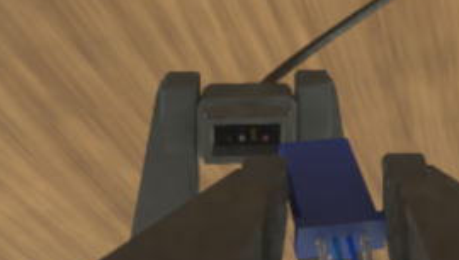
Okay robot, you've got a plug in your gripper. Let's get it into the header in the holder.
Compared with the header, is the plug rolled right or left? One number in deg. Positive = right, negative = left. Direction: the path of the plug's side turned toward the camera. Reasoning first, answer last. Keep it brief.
Across its tip, its midline runs from x=278, y=153 to x=347, y=148
Matched to the header, that would run from x=278, y=153 to x=347, y=148
So it's rolled about 0°
Final answer: 0
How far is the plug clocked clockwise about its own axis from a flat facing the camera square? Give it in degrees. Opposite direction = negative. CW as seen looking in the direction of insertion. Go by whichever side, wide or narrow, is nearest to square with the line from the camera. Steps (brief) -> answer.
Across its tip, its midline runs from x=278, y=153 to x=347, y=148
Square to the camera, that would run from x=279, y=163 to x=346, y=139
So it's rolled about 19° clockwise
Final answer: +19
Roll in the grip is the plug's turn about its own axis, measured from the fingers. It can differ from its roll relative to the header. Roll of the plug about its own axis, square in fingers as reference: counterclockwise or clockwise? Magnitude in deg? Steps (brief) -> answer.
Across its tip, its midline runs from x=278, y=153 to x=347, y=148
Square in the fingers, that would run from x=278, y=156 to x=347, y=145
So it's rolled about 5° clockwise
Final answer: 5° clockwise
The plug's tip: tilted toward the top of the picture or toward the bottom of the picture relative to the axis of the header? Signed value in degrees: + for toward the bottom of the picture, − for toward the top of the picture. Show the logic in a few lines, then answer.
Tip at x=313, y=150
10 mm back along its center line: x=326, y=191
If it were straight, that would be at x=318, y=166
The difference has a component of 26.9 px toward the bottom of the picture
At about 6.93 px/mm, that's 26.9 / 6.93 = 3.9 mm
Its rear end leans asin(3.9 / 10) = 23° that way, so its tip points toward the top of the picture
Final answer: -23
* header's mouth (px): x=247, y=140
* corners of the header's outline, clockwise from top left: x=211, y=124, x=283, y=123, x=283, y=155, x=211, y=157
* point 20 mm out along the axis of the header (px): x=247, y=170
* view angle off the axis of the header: 12°
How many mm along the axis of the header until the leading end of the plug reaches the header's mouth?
Can't tell exactly from nearly end-on: about 0 to 13 mm. A look from the side would help.
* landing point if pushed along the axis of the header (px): x=309, y=140
